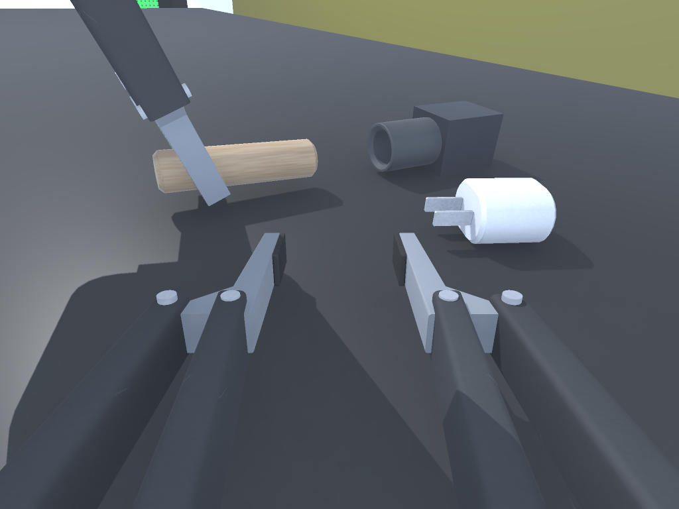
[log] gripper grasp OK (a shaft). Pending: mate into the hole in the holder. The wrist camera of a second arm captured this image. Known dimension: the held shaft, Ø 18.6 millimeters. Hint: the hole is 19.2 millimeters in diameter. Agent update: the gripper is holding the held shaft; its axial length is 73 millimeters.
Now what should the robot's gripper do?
Tilt the shaft's back end 3° down in the image, pivoting on its tip. Then push it straight in.
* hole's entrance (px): (379,148)
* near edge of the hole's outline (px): (389,146)
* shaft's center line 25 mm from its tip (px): (263,162)
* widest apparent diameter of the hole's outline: 36 px
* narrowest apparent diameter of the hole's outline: 19 px
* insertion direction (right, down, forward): [0.88, -0.23, 0.41]
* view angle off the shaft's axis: 68°
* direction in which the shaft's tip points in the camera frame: [0.90, -0.18, 0.41]
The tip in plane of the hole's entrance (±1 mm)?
no
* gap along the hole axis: 40 mm
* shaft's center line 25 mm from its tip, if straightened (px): (264,164)
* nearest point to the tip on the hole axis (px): (312,157)
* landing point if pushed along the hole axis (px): (379,147)
